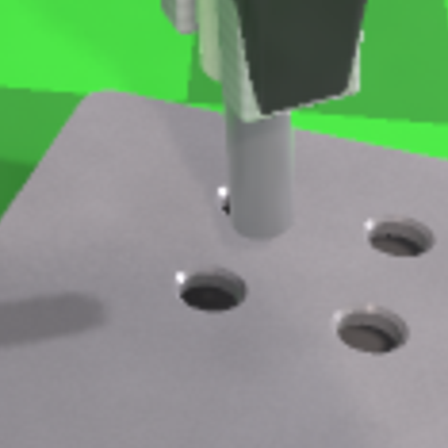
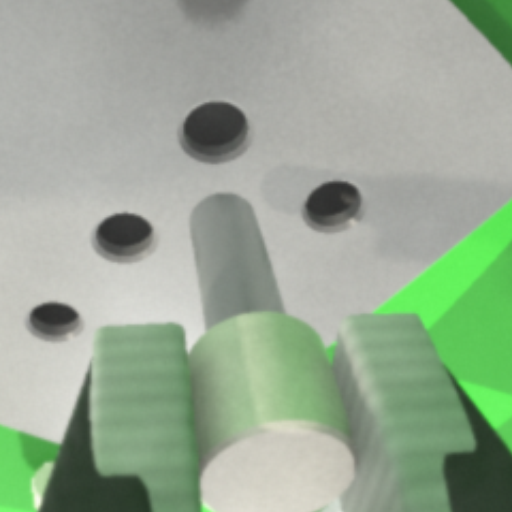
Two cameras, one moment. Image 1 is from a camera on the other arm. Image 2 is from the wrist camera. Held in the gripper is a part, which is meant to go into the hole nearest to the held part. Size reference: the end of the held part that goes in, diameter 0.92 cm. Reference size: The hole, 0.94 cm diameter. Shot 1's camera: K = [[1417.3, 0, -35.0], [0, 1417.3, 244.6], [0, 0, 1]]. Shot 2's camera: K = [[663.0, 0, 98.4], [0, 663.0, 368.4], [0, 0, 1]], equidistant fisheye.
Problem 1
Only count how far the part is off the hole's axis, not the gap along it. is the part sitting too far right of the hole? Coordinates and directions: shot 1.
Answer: yes
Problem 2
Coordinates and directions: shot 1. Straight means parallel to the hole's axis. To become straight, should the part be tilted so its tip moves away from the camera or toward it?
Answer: It should be tilted so its tip moves toward the camera.
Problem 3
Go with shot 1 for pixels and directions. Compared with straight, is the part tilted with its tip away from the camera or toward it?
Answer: It's tilted with its tip away from the camera.
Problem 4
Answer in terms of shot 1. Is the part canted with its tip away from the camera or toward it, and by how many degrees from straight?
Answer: Tip away from the camera, 3.5°
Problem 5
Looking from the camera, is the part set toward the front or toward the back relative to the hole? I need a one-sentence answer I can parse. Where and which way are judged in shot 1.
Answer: It is set toward the back.
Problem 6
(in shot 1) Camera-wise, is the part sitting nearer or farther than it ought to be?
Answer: farther
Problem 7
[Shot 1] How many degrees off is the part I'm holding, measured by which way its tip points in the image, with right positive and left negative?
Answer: 7.9°
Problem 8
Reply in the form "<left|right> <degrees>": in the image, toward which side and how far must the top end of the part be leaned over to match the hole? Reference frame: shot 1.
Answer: right 7.9
